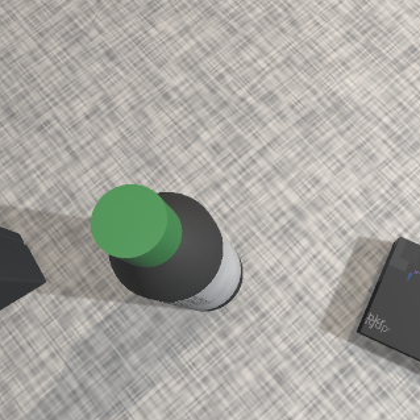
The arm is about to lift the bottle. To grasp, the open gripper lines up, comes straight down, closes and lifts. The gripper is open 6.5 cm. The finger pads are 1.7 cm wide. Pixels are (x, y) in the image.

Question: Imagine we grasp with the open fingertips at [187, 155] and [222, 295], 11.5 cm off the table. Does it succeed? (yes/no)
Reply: no
